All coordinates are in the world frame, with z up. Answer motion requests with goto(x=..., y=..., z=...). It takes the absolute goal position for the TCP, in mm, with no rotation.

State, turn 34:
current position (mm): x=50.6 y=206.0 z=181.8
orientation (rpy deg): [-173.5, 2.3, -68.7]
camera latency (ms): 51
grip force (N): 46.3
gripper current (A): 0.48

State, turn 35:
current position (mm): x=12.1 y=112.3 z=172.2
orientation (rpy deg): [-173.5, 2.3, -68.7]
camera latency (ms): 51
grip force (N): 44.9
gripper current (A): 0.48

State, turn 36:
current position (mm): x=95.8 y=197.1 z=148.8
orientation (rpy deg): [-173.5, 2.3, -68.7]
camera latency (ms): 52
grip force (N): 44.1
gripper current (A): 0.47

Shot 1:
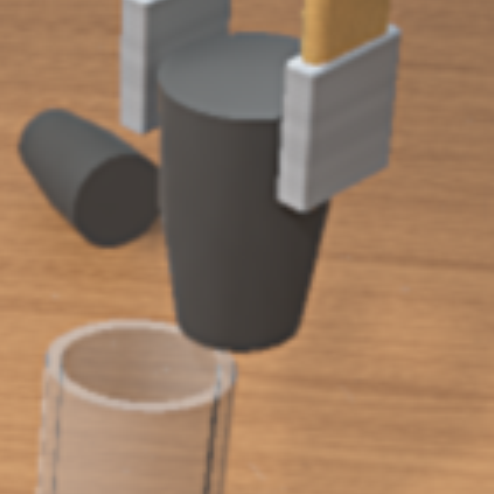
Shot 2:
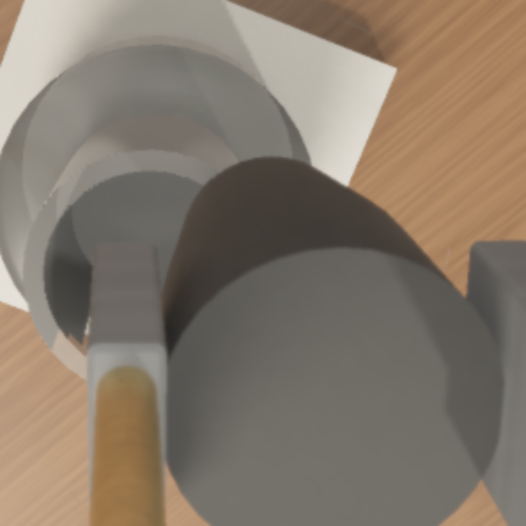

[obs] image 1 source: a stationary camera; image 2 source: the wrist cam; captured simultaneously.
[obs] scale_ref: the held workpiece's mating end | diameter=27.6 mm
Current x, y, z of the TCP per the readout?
x=95.8 y=197.1 z=148.8
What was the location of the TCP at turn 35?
x=12.1 y=112.3 z=172.2
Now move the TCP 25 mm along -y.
goto(x=95.8, y=172.1, z=148.8)
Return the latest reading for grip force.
44.1 N
